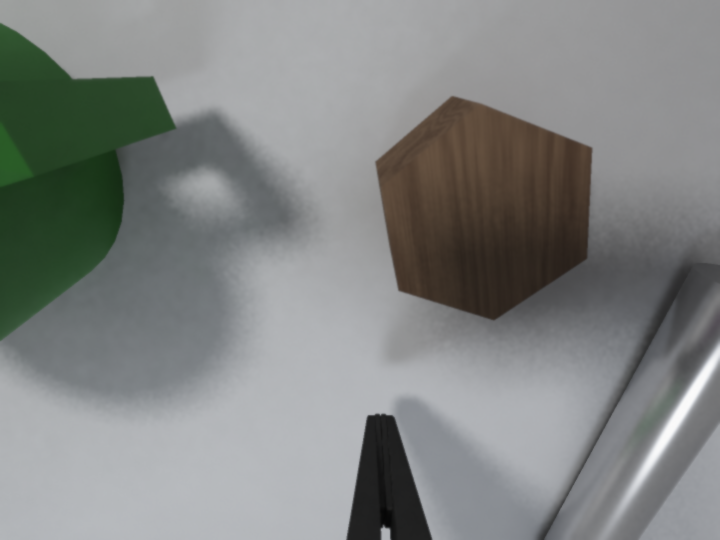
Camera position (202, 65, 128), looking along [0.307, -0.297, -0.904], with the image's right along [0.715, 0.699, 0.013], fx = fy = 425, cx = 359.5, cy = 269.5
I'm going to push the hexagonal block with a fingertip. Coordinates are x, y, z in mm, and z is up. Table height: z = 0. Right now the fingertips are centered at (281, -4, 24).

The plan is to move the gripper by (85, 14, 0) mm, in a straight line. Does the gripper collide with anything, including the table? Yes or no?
No
